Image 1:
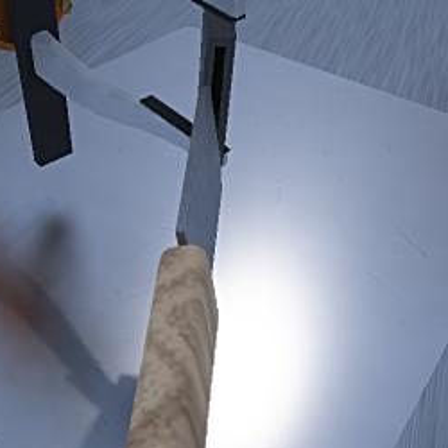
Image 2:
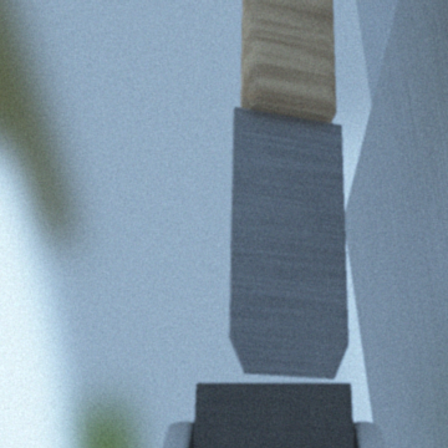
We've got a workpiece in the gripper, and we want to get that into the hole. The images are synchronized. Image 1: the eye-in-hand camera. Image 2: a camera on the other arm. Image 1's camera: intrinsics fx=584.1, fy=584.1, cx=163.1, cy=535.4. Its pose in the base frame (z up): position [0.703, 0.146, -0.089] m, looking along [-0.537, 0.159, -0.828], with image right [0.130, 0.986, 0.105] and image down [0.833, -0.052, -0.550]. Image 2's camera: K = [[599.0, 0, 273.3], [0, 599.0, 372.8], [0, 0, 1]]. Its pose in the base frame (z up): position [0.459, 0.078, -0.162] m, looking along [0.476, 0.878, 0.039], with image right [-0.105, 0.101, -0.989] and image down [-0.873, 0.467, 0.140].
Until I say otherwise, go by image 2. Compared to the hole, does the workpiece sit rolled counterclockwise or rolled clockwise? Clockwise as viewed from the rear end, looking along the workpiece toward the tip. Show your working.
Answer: Across its tip, its midline runs from (244, 373) to (334, 379)
Matched to the hole, that would run from (243, 376) to (336, 376)
So it's rolled about 14° counterclockwise
Answer: counterclockwise
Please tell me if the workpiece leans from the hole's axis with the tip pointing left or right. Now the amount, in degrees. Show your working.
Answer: Tip at (290, 376)
50 mm back along its center line: (288, 172)
If it were straight, that would be at (288, 182)
The difference has a component of 0.4 px right
At about 4.15 px/mm, that's 0.4 / 4.15 = 0.1 mm
Its rear end leans asin(0.1 / 50) = 0° that way
Answer: 0°
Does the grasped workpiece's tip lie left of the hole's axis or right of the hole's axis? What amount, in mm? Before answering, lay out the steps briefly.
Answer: Tip at (290, 376), hole at (273, 387)
Gap along the axis ≈ 2.5 mm
Pushed straight in, it lands at (290, 387)
Its miss has a component of 16.5 px right
Scale that way ≈ 4.65 px/mm
Offset = 16.5 / 4.65 = 3.5 mm
Answer: 3.5 mm right
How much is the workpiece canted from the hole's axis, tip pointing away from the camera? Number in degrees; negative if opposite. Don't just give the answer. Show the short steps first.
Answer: Tip at (290, 376)
50 mm back along its center line: (288, 172)
If it were straight, that would be at (288, 182)
The difference has a component of 11.2 px closer to the camera
At about 2.65 px/mm, that's 11.2 / 2.65 = 4.2 mm
Its rear end leans asin(4.2 / 50) = 5° that way, so its tip points farther from the camera
Answer: 5
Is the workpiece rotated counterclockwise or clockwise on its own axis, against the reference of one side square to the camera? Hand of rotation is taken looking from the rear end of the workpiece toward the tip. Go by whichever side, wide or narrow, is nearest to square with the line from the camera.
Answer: counterclockwise
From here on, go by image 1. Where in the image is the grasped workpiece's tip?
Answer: (213, 126)
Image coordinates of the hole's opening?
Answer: (215, 107)
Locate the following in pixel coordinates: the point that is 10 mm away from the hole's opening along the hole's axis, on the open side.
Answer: (215, 127)
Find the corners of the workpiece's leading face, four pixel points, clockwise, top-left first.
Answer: (205, 86), (209, 85), (220, 162), (217, 162)
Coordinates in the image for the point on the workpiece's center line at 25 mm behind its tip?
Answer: (206, 180)
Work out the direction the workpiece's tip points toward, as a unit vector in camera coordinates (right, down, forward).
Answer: [0.12, -0.89, 0.45]
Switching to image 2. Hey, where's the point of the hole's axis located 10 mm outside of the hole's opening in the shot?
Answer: (273, 344)
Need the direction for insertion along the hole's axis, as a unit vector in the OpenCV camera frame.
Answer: [0.00, 0.94, -0.33]
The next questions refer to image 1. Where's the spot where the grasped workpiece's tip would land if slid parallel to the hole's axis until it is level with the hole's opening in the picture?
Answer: (213, 121)
